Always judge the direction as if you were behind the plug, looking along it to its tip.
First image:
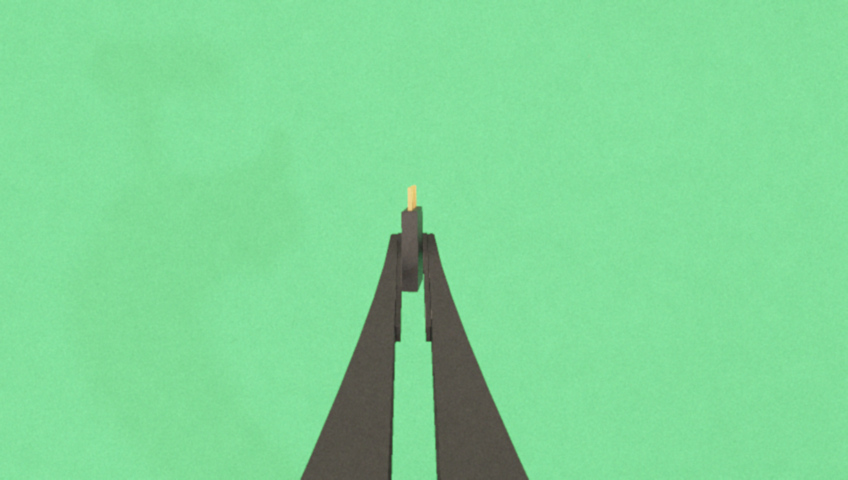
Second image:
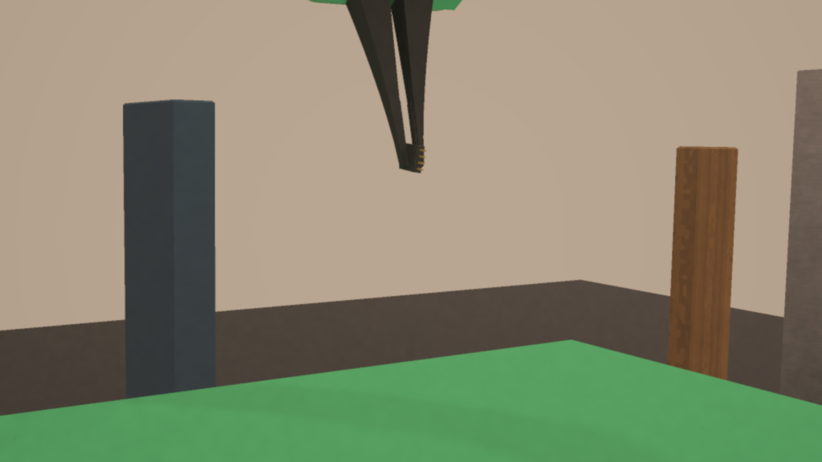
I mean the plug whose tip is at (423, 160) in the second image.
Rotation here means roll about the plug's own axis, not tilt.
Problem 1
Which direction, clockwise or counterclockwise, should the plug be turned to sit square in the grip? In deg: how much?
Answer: Clockwise, 7°
